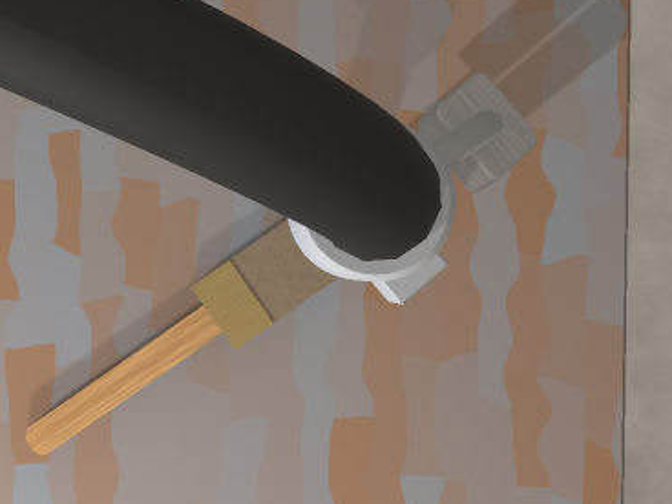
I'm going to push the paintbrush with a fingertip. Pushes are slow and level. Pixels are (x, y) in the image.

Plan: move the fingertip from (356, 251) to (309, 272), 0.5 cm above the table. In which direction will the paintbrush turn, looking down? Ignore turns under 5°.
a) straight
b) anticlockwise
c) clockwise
a
